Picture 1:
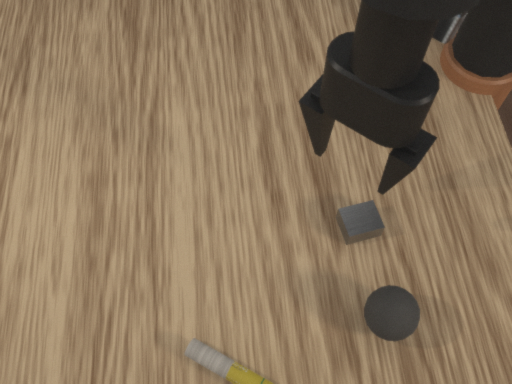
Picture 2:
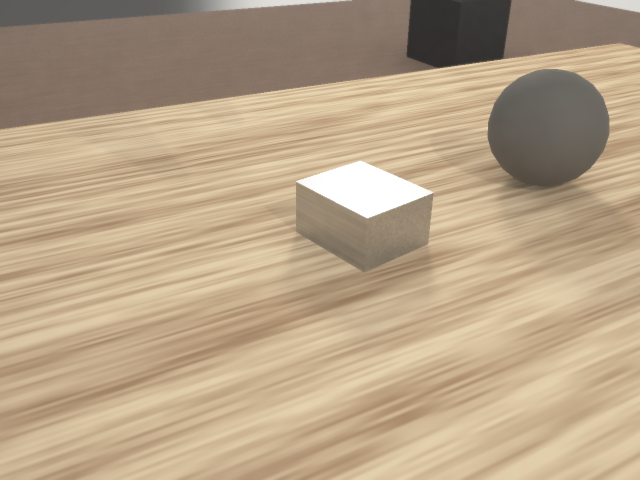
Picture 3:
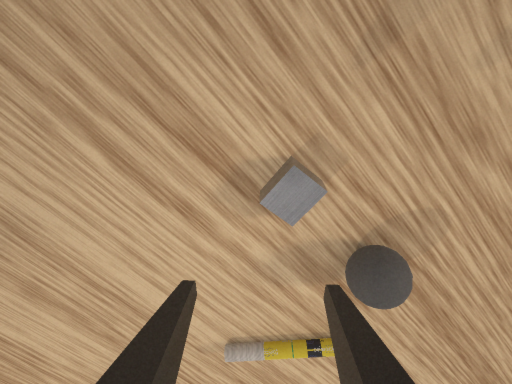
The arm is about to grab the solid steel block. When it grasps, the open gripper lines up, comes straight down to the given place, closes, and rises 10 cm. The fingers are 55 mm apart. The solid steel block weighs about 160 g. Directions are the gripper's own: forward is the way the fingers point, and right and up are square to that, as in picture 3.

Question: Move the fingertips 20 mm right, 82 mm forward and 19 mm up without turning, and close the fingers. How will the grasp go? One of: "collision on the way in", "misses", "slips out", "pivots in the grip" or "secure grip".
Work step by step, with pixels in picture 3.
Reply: Open fingertips: (251, 175) and (332, 177)
Their height above the table: 12 mm
Way in: clear.
The fingers overlap it by 8 mm from their tips.
They meet a corner or a slope.
That's too steep for friction to hold.
Answer: slips out

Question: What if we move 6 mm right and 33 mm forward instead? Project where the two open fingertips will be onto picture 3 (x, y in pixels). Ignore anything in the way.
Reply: (221, 240) and (322, 243)

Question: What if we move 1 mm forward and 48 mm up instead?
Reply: (184, 185) and (341, 188)

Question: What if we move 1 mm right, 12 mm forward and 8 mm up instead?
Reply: (203, 254) and (323, 257)

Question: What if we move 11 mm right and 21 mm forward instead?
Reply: (228, 255) and (338, 258)

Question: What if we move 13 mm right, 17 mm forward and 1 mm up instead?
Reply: (230, 258) and (343, 261)

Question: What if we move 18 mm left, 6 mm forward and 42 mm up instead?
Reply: (142, 193) and (286, 196)

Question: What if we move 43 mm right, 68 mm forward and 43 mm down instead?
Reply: (281, 260) and (356, 262)

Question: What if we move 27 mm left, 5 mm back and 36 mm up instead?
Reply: (108, 220) and (263, 224)
